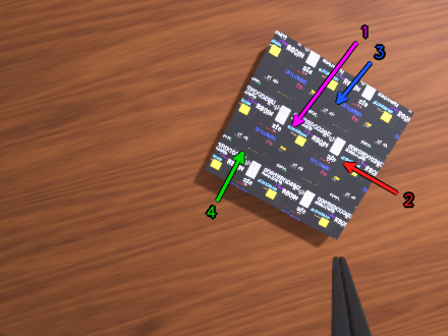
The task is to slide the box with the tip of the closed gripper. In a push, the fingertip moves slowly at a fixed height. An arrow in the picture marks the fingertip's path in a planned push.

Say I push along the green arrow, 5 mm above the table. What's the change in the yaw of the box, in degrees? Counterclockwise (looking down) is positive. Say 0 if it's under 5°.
-10
